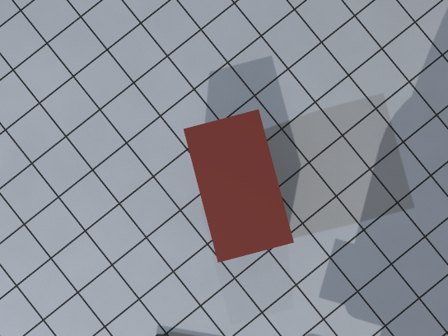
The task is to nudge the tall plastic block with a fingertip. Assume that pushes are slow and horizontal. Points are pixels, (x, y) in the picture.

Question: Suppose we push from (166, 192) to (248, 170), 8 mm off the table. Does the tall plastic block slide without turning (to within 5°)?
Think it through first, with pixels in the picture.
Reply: In the picture, it goes mostly right.
The center of mass is at (241, 190).
The push's line passes above the center of mass.
Pushing right, above the center of mass, turns it clockwise.
Answer: No
